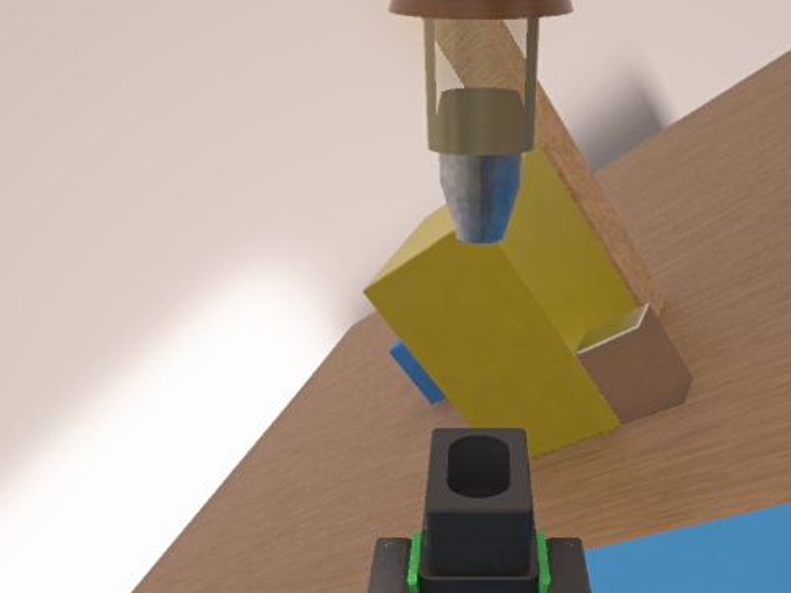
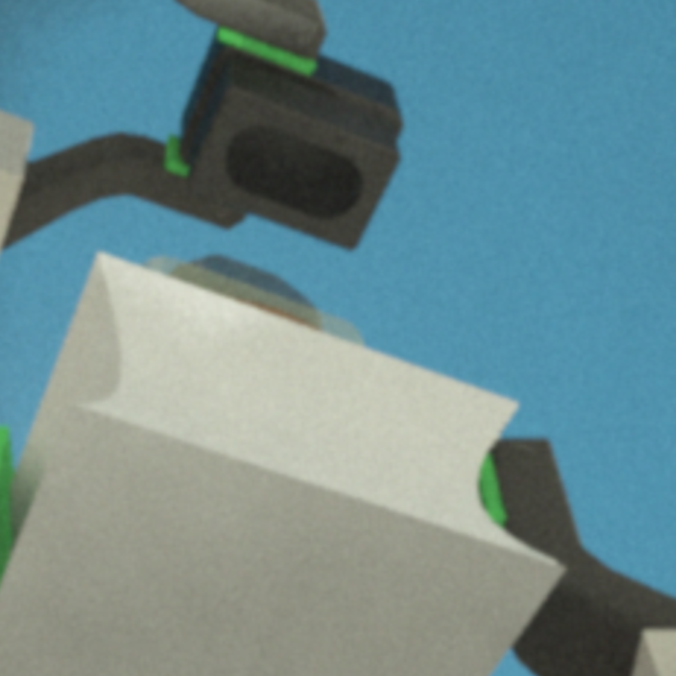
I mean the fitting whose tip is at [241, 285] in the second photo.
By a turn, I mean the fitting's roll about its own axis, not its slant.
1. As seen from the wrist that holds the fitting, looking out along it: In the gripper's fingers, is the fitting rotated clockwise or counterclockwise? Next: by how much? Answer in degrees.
clockwise, 22°
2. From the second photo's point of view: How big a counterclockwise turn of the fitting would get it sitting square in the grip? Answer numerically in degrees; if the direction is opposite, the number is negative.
22
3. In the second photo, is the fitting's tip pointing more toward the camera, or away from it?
away
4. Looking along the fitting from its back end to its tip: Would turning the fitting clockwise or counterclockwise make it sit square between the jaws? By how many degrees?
counterclockwise, 22°
